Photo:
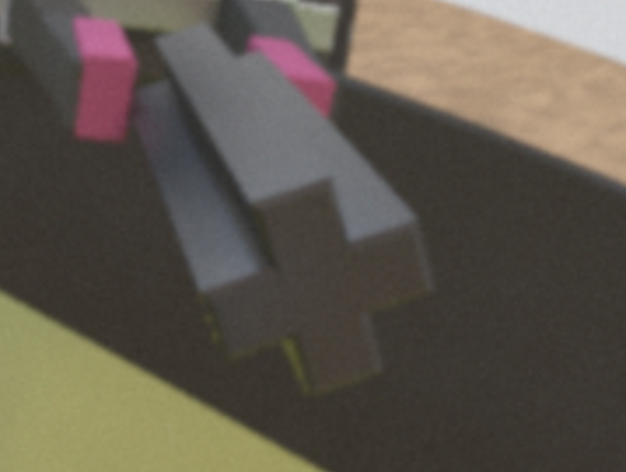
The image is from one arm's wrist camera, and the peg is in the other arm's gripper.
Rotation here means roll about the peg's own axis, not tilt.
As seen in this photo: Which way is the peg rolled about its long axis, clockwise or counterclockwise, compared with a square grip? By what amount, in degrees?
counterclockwise, 25°
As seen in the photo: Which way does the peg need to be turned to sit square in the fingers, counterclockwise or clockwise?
clockwise
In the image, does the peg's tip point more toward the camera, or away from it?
toward
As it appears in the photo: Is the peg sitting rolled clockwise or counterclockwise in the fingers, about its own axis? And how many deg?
counterclockwise, 25°
